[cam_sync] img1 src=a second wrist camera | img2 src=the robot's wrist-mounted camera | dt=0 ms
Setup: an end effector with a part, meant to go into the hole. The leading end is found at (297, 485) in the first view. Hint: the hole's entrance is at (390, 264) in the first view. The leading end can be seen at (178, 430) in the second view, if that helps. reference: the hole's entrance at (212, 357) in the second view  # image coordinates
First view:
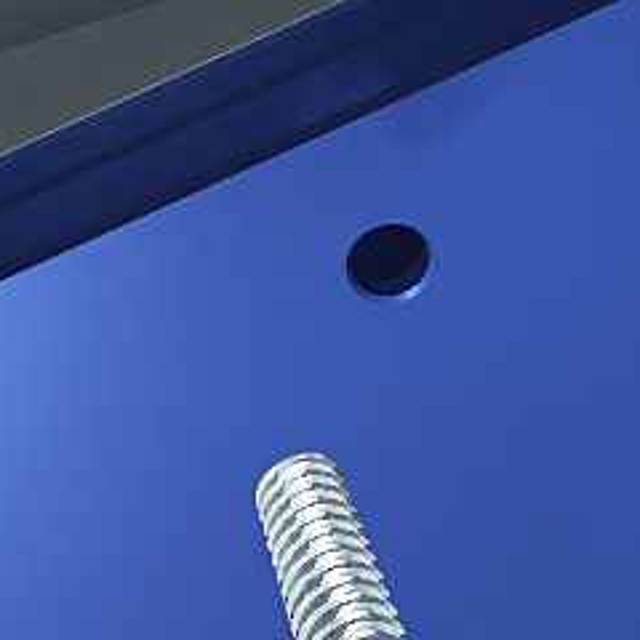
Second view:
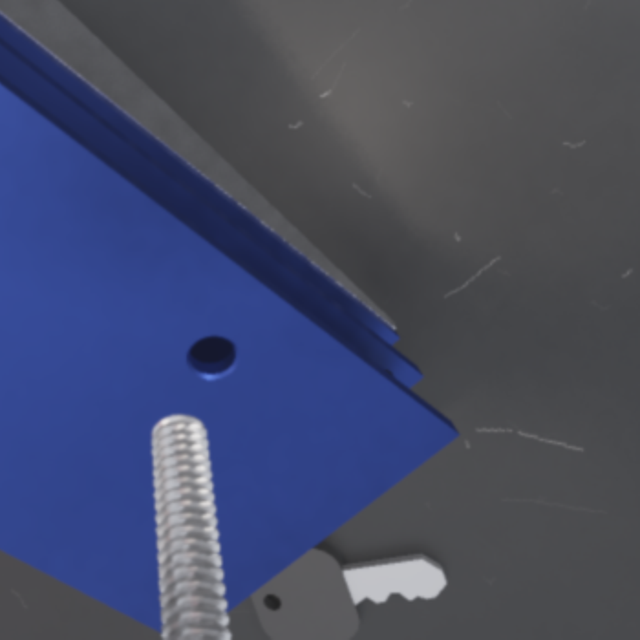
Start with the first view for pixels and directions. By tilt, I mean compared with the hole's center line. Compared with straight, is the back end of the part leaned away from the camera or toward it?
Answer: Away from the camera
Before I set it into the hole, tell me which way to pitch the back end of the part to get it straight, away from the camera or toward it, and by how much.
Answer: Toward the camera by 6°
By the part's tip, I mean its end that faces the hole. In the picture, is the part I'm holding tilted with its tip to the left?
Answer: Yes
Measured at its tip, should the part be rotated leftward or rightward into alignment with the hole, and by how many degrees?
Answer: Rightward, 10°
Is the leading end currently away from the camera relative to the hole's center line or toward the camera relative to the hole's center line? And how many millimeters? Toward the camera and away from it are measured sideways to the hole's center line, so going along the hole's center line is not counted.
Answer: 1 mm away
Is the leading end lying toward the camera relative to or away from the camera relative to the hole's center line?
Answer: away
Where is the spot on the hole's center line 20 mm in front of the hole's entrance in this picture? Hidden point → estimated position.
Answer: (432, 417)
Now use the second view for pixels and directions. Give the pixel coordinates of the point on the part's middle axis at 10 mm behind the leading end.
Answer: (186, 518)
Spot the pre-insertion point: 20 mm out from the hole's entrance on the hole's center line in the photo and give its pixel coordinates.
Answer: (230, 462)
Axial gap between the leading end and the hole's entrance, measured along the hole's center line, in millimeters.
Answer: 22 mm
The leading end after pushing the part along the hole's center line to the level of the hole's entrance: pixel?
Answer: (169, 316)
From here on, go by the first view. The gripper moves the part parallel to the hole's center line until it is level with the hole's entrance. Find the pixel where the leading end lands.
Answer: (280, 297)
